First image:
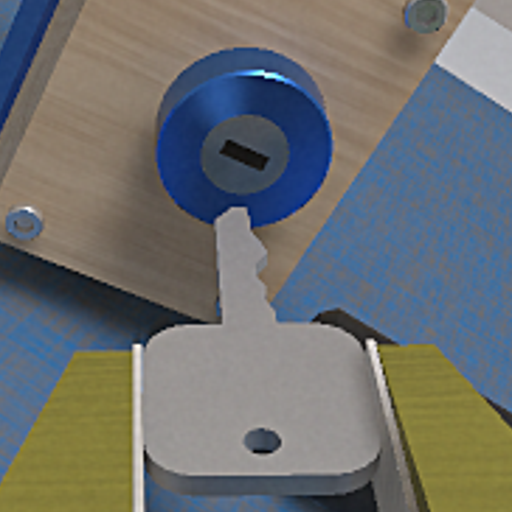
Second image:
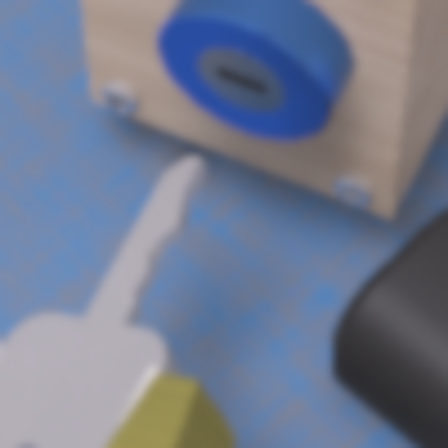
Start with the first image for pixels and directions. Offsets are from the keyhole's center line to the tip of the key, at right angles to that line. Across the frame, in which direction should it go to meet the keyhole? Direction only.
right

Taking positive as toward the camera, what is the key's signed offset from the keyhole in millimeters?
-2.0 mm

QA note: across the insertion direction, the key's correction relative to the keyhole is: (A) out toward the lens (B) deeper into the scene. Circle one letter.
A

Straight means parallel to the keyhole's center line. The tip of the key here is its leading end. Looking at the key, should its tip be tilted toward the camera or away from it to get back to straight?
away

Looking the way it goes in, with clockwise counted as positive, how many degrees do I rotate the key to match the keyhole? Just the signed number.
+27

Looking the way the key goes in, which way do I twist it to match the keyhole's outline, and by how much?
Clockwise, 27°
